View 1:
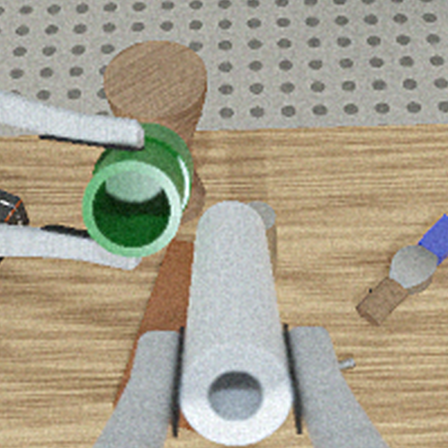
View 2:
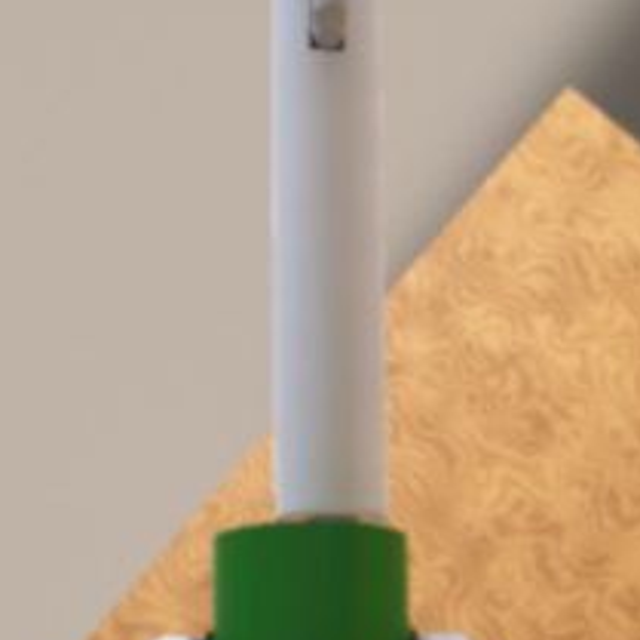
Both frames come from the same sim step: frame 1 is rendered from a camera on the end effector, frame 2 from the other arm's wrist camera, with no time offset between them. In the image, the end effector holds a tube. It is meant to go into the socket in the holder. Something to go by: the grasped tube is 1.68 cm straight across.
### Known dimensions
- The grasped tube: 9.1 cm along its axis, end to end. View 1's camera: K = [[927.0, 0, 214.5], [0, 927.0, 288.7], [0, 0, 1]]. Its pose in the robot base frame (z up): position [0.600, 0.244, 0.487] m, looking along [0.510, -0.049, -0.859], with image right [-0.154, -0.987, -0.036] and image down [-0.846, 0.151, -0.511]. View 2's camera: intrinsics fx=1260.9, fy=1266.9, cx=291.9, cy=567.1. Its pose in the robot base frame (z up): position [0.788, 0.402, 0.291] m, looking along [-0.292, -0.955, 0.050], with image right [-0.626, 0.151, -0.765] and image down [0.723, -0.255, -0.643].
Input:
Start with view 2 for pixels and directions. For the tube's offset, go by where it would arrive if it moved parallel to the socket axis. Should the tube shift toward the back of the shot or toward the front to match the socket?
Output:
Toward the front

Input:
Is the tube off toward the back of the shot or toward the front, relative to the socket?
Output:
Toward the back

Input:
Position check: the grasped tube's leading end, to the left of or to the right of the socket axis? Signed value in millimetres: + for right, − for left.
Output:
3.0

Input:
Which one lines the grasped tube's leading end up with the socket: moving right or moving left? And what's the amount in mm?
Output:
3.0 mm left

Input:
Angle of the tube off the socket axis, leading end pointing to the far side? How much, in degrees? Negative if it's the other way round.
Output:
0

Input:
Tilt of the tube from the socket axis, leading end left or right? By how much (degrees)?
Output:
0°
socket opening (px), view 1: (131, 210)
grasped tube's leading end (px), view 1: (230, 234)
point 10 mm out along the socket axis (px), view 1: (127, 220)
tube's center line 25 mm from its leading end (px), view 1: (231, 265)
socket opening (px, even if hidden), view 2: (310, 539)
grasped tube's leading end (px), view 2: (331, 519)
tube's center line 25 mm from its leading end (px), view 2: (329, 355)
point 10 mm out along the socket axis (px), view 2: (309, 462)
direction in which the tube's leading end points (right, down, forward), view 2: [0.01, 0.99, -0.16]
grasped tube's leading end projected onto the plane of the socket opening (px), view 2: (332, 569)
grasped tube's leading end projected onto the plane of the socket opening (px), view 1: (230, 226)

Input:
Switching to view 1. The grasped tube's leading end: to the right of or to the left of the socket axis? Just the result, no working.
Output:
right

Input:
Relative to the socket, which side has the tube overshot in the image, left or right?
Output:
Right
